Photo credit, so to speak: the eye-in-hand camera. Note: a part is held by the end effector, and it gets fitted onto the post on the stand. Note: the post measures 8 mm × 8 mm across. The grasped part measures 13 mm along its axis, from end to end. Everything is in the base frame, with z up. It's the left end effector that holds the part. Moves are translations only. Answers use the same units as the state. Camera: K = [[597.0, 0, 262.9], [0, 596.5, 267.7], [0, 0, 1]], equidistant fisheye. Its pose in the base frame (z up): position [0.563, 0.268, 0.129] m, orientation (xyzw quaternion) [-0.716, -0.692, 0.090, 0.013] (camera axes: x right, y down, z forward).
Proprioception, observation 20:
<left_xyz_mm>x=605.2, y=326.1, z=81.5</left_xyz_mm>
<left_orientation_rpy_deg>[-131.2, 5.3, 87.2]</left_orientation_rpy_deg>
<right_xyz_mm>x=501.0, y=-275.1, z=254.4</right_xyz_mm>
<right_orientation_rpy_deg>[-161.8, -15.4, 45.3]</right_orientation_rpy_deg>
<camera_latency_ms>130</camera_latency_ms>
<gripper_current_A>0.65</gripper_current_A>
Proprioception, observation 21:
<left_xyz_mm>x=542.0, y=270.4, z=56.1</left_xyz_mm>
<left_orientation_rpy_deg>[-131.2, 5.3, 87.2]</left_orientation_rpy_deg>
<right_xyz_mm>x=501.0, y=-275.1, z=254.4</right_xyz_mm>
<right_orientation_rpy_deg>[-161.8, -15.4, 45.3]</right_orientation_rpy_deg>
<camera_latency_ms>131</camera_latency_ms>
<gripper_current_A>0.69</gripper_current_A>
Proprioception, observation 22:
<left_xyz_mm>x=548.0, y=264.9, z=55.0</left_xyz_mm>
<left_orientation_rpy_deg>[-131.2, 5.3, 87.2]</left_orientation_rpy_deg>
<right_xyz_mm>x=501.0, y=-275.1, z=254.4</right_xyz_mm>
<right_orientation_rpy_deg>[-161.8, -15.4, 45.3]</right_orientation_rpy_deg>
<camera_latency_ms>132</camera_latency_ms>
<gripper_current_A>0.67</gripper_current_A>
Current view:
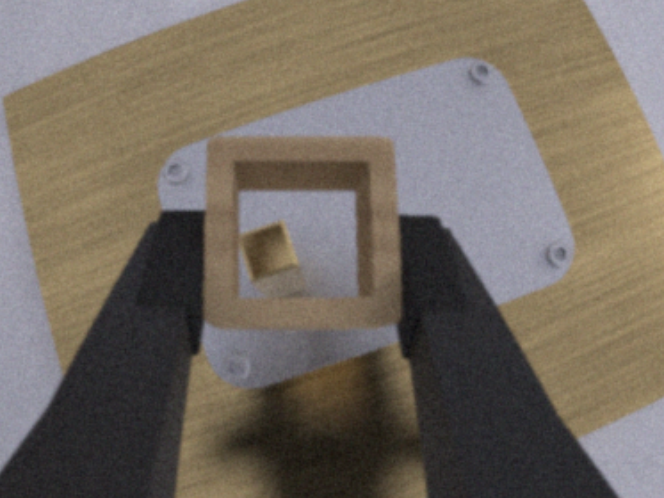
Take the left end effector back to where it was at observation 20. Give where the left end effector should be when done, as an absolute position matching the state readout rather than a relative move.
x=605.2, y=326.1, z=81.5
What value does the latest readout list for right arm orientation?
[-161.8, -15.4, 45.3]
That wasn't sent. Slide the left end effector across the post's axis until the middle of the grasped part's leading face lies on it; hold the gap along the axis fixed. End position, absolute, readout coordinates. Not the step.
x=546.0, y=259.5, z=55.0
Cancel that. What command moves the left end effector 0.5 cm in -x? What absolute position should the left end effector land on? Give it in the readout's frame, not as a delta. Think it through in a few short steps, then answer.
Now at x=548.0, y=264.9, z=55.0
Move by x=-5.0, y=0.0, z=0.0
x: 548.0 - 5.0 = 543.0
y: 264.9 + 0.0 = 264.9
z: 55.0 + 0.0 = 55.0
Answer: x=543.0, y=264.9, z=55.0
